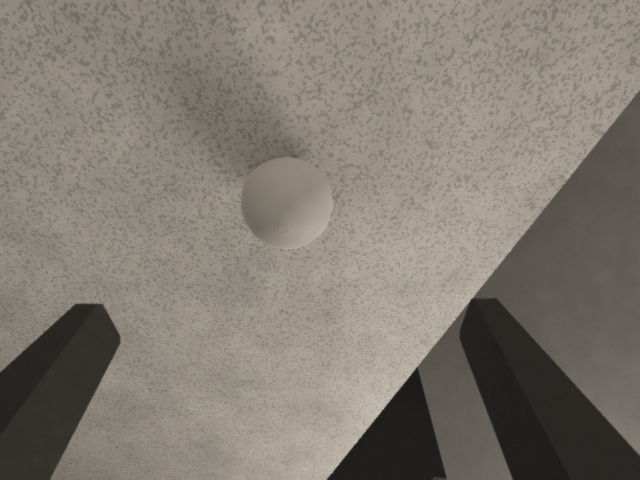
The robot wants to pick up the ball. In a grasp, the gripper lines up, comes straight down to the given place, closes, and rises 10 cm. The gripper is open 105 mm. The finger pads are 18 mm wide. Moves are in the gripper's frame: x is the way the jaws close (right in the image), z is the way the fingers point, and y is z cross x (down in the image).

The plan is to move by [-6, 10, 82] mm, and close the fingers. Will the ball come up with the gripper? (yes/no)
yes

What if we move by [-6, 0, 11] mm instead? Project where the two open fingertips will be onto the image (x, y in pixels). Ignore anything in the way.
[110, 294] and [436, 290]
